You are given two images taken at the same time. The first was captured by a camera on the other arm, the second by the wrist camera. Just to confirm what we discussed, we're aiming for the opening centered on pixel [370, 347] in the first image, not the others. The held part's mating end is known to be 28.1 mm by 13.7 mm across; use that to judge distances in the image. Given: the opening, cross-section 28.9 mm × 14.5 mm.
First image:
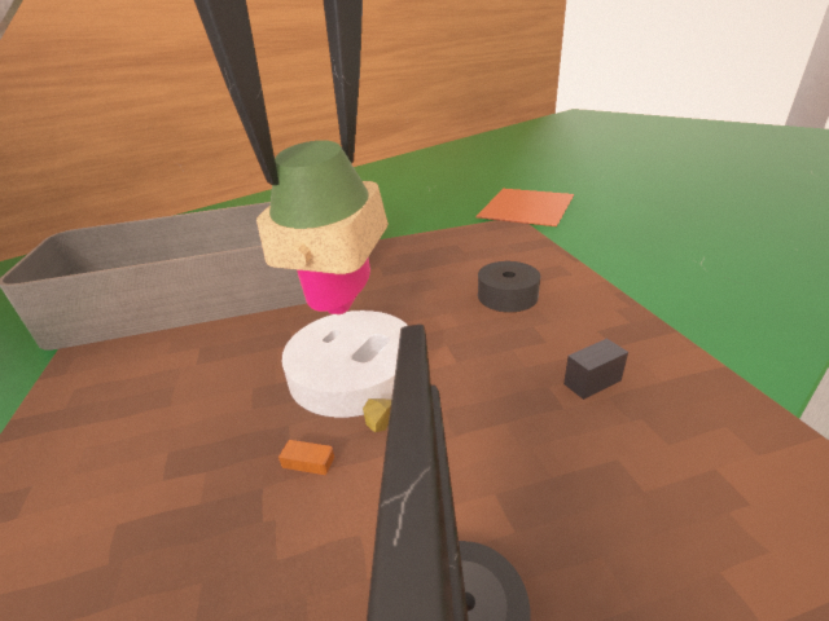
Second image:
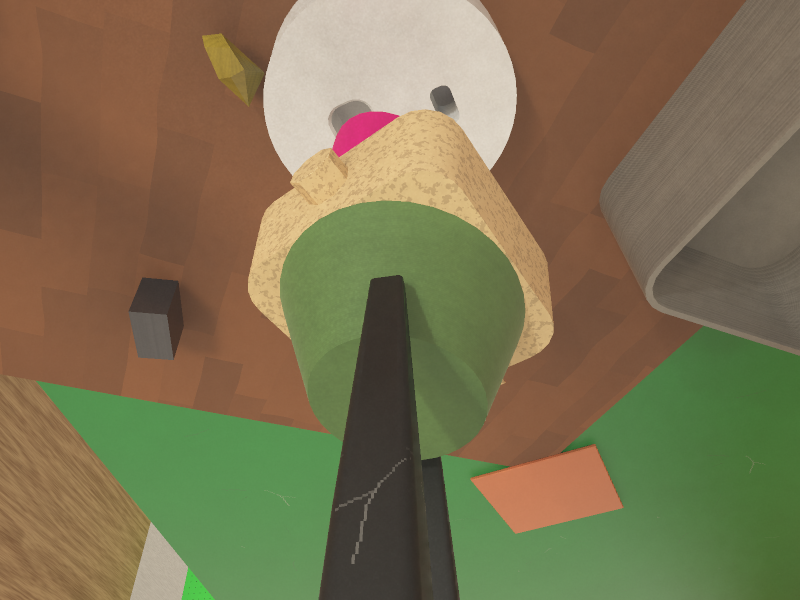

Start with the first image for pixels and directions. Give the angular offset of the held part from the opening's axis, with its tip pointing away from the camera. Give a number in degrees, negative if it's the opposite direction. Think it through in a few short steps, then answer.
If it were straight, the held part would be seen about 60° from end-on
It's seen about 53° from end-on
Its back end leans 60 - 53 = 7° closer to the camera, so its tip points farther from the camera
So: +7

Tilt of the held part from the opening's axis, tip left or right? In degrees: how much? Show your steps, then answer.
Tip at (343, 300)
50 mm back along its center line: (326, 230)
If it were straight, that would be at (330, 224)
The difference has a component of 4.5 px left
At about 1.83 px/mm, that's 4.5 / 1.83 = 2.5 mm
Its back end leans asin(2.5 / 50) = 3° that way, so its tip points right
So: 3° right

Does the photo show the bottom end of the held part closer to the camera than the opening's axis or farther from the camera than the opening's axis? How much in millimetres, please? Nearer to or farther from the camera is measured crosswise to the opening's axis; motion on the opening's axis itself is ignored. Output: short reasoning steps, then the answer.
The first image: tip at (343, 300), opening at (370, 347)
The second image: tip at (410, 173), opening at (363, 141)
Let g be the gap along the axis, d the offset away from the first image's camera, and s the offset to the right in the first image
s ≈ -11.8 mm
In the first image it looks 31.1 mm out along the axis: 0.8 g + 0.59 d + 0.02 s = 31.1
In the second image it looks 14.6 mm across the axis (right is positive): 0.91 d - 0.42 s = 14.6
Solving: g = 31.4 mm, d = 10.6 mm
So: 10.6 mm farther

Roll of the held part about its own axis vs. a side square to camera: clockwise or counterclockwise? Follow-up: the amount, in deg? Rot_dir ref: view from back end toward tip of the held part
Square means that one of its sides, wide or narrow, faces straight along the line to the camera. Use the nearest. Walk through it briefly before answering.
Across its tip, its midline runs from (334, 299) to (353, 301)
Square to the camera, that would run from (333, 303) to (353, 298)
So it's rolled about 31° clockwise
So: 31° clockwise

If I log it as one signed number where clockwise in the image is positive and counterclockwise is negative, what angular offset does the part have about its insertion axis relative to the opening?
-12°

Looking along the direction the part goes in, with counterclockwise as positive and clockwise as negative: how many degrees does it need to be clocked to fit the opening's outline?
-12°

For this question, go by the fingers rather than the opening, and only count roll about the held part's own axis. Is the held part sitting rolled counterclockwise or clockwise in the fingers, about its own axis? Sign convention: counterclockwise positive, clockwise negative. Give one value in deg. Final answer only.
+26

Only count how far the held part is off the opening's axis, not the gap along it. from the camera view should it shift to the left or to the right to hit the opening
to the right

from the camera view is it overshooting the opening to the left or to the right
to the left
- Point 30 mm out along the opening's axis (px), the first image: (364, 307)
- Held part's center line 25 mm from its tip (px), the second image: (408, 214)
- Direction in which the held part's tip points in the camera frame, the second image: [0.04, -0.62, 0.78]
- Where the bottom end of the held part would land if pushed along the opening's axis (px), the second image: (405, 125)
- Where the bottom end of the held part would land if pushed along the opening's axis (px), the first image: (350, 340)
